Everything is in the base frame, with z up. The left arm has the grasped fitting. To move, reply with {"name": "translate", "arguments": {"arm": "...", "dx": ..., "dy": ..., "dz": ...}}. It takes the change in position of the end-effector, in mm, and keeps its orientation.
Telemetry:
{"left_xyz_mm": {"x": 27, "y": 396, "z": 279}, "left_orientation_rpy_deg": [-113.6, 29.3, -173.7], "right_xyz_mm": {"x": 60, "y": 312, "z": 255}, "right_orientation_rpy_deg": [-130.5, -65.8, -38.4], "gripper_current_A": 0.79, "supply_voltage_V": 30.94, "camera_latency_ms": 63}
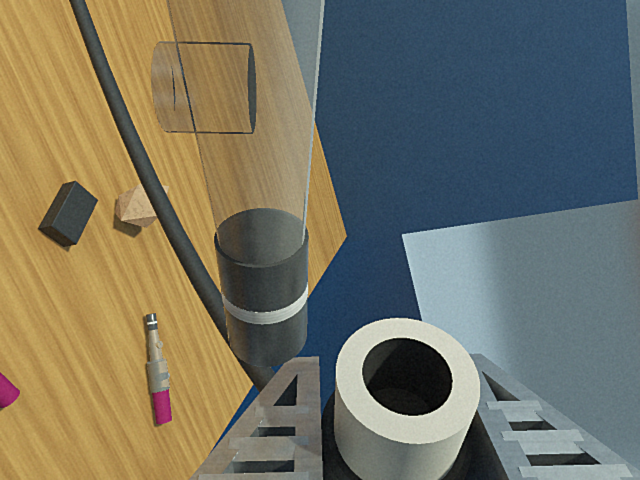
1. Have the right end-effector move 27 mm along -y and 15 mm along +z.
{"name": "translate", "arguments": {"arm": "right", "dx": 0, "dy": -27, "dz": 15}}
